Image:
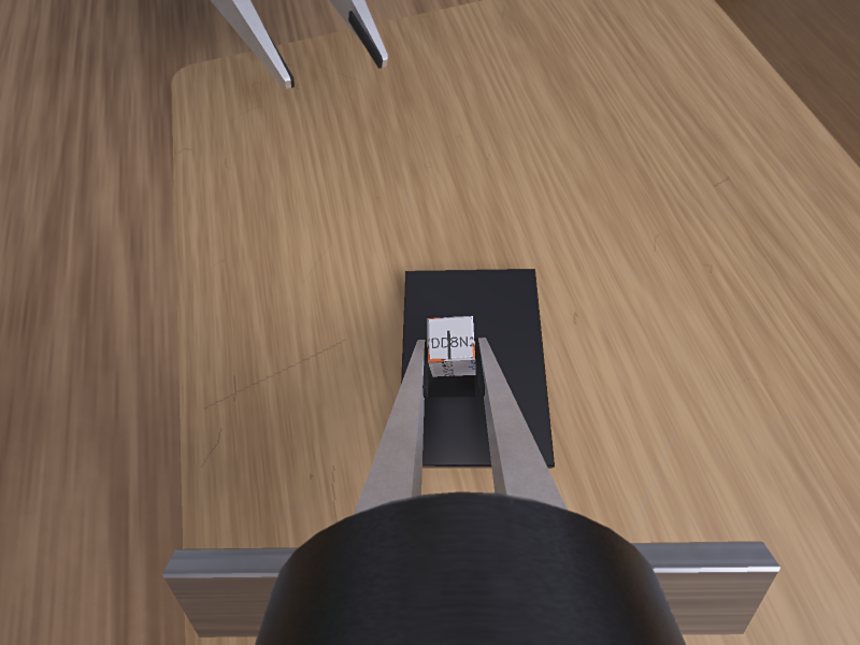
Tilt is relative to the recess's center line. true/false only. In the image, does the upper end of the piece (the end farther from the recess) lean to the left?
true
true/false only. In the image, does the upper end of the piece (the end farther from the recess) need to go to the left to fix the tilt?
false
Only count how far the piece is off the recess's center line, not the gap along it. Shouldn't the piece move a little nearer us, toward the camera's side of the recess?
Yes
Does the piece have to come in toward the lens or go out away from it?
in
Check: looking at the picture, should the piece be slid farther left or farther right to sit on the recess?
Farther left
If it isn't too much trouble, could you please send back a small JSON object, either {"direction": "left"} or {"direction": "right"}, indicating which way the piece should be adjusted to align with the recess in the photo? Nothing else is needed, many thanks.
{"direction": "left"}
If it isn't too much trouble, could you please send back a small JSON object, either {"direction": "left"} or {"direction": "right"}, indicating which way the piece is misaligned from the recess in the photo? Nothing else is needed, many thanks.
{"direction": "right"}
